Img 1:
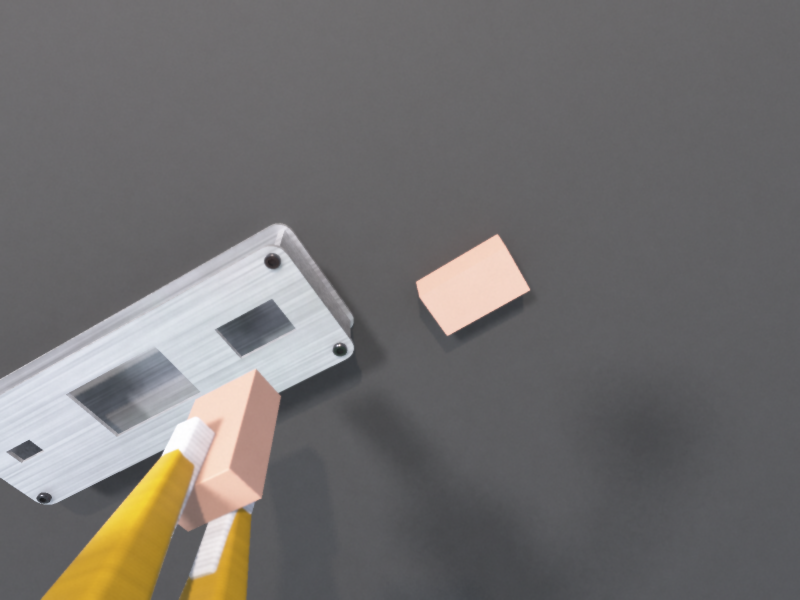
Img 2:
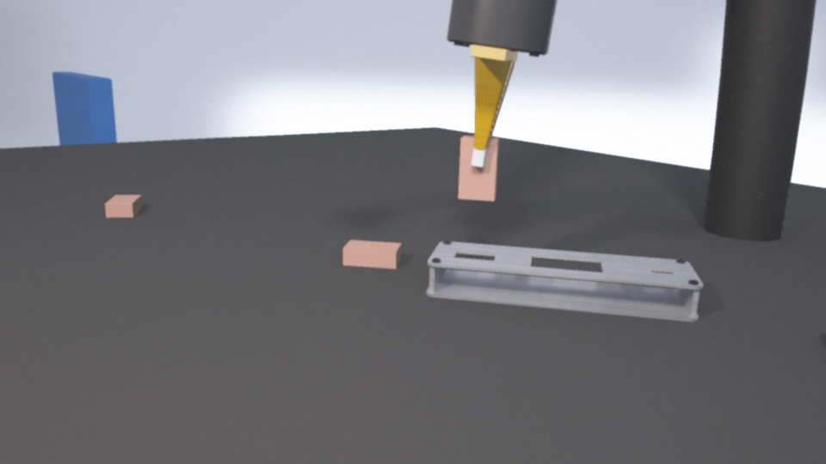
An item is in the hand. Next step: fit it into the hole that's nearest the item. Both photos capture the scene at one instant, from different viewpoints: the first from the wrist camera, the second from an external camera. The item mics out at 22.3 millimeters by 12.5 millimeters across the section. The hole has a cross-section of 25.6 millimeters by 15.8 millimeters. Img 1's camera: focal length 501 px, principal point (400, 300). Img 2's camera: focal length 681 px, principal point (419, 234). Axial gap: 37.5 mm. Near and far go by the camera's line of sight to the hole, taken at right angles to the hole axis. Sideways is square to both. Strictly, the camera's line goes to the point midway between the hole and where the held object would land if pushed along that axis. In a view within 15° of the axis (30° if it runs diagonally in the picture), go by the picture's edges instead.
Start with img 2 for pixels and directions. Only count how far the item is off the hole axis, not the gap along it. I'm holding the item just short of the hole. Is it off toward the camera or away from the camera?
It's off away from the camera.

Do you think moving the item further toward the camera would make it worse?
No

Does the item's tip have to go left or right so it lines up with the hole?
Right

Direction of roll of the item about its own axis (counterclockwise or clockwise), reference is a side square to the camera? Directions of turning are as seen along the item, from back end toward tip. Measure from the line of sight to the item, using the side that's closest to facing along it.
Clockwise

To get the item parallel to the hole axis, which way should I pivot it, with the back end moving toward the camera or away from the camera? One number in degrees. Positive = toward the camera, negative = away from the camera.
0
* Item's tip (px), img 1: (238, 397)
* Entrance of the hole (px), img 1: (256, 329)
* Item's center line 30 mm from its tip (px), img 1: (215, 475)
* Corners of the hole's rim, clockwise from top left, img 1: (214, 329), (272, 298), (297, 329), (241, 359)
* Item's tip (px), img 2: (477, 198)
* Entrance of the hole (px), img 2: (475, 255)
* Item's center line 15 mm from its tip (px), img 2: (478, 174)
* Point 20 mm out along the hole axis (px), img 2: (476, 225)
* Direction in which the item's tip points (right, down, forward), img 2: [-0.03, 0.97, 0.26]
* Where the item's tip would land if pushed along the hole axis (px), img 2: (474, 255)
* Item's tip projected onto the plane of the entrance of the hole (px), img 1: (258, 330)

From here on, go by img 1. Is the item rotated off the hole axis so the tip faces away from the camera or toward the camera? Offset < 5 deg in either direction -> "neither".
neither
